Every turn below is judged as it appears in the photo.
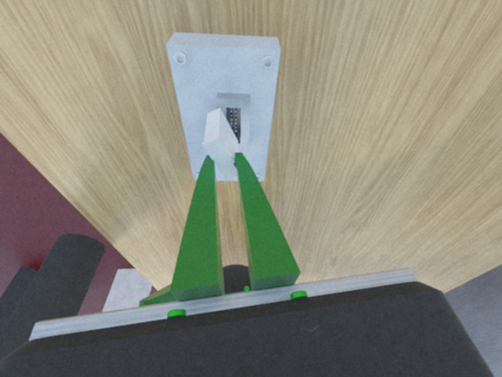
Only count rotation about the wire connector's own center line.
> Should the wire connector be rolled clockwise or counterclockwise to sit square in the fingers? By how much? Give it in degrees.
clockwise, 22°
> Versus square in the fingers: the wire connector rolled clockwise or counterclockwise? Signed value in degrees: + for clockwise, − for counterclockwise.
-22
